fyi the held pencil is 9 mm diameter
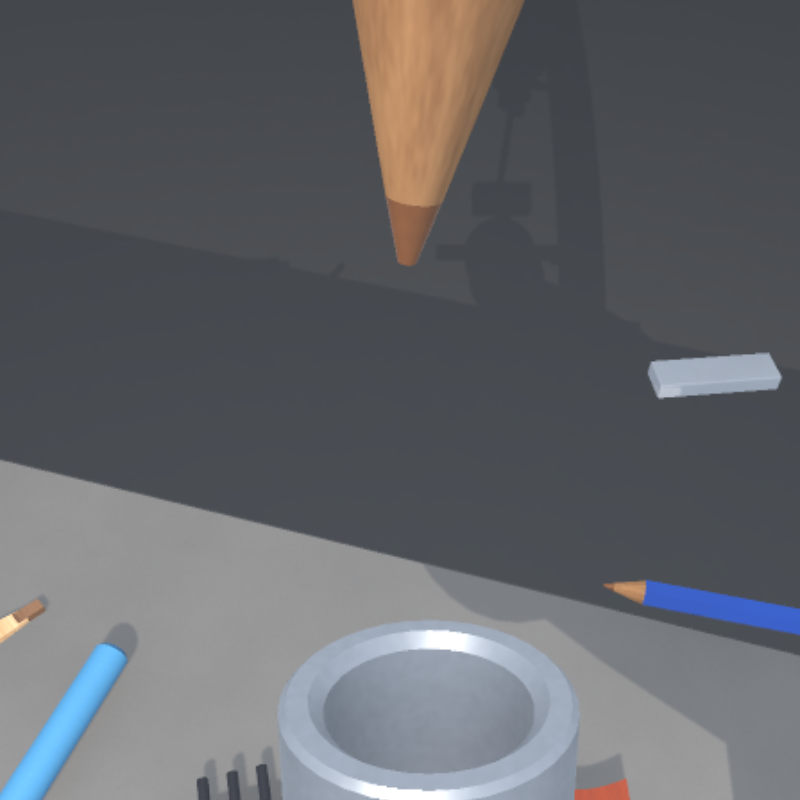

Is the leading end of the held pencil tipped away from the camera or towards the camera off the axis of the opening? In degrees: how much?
11 deg away

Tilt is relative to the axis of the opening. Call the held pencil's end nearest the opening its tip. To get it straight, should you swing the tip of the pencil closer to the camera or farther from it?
closer
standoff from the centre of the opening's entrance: 23 mm
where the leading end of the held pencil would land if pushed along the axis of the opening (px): x=409, y=674
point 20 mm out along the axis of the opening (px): x=430, y=335
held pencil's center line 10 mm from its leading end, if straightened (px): x=405, y=37
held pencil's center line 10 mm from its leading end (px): x=431, y=41
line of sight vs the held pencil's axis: 70 deg

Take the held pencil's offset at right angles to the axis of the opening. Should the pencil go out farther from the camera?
No

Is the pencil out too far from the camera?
Yes

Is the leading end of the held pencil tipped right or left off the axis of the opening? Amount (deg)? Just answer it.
6 deg left

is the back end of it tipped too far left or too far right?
right
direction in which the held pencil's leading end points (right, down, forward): [-0.13, 0.86, 0.50]
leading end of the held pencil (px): x=407, y=262
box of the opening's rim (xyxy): [322, 637, 535, 762]
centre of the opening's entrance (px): x=429, y=693
